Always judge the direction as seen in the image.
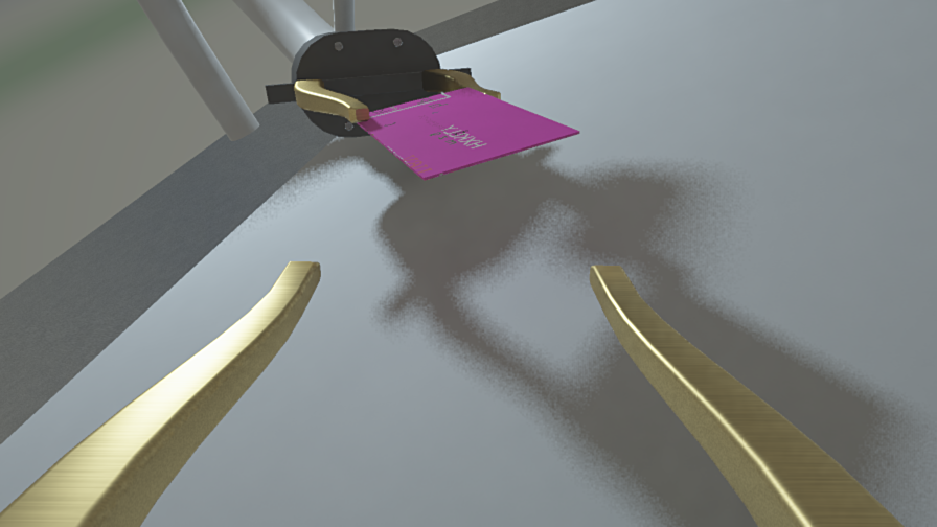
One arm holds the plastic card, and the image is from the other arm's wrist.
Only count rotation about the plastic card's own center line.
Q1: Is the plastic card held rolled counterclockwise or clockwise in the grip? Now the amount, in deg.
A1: Counterclockwise, 7 degrees
